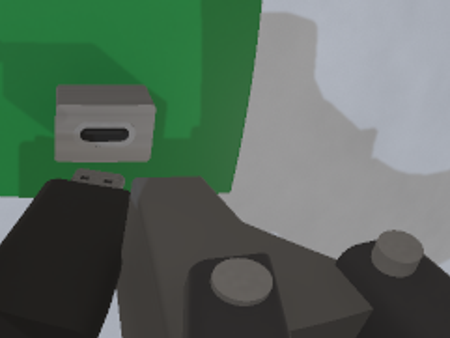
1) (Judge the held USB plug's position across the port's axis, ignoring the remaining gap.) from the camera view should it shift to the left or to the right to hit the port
to the right
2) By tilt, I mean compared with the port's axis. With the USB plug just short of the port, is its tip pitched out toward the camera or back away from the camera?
Back away from the camera
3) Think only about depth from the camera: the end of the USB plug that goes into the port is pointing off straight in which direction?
Away from the camera
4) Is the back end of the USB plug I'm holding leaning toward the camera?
Yes.
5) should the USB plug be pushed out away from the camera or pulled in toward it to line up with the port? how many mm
pulled in toward the camera, 4 mm
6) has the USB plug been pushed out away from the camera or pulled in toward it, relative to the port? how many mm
pushed out away from the camera, 4 mm
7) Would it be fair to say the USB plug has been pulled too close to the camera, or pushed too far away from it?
pushed
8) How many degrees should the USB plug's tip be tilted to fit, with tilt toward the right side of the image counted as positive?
-15°
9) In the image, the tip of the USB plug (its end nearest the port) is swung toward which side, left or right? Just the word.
right
